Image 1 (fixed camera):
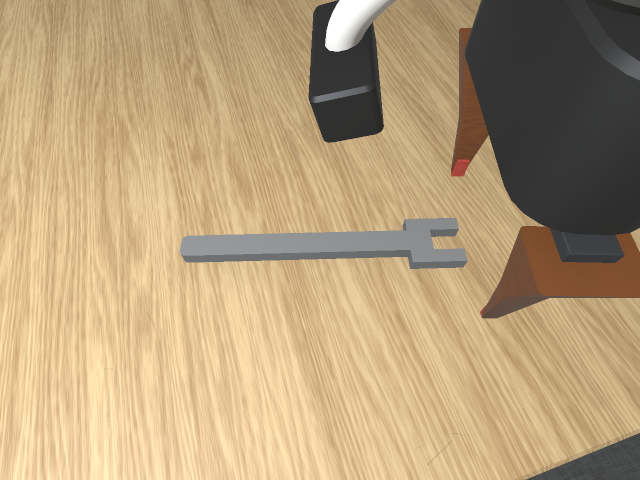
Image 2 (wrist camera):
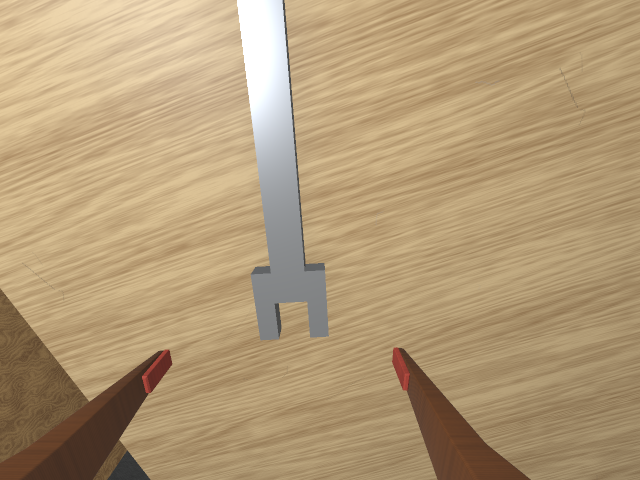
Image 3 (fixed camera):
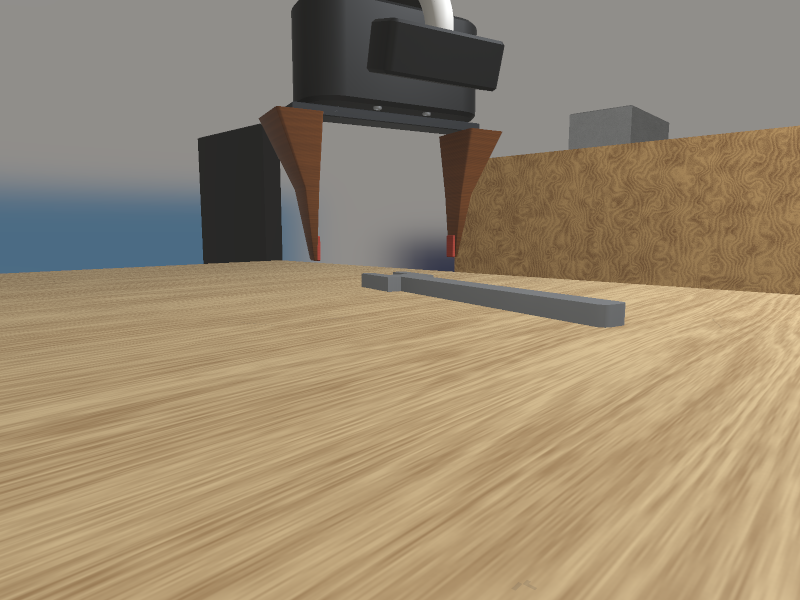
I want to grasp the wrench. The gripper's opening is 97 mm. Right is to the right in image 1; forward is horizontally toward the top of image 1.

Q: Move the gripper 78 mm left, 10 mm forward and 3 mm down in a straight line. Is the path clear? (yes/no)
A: yes
